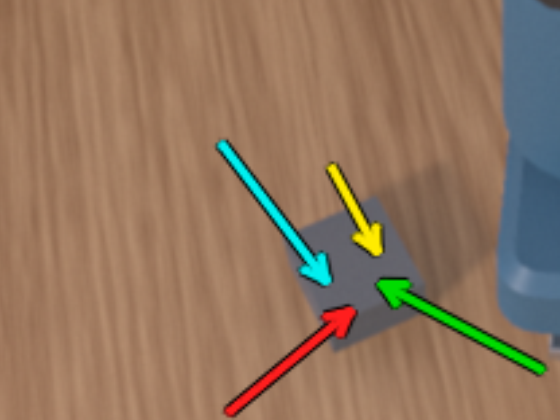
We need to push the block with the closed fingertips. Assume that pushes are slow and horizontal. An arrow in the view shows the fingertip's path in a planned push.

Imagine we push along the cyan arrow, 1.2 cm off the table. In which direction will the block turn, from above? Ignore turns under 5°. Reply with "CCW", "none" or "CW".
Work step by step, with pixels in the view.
The push goes from (222, 144) to (325, 280).
In the view, it goes mostly down.
The center of mass is at (355, 274). Projected to the push's height, it's at (354, 270).
The push's line passes left of the center of mass.
Pushing down, left of the center of mass, turns it counterclockwise.
Answer: CCW
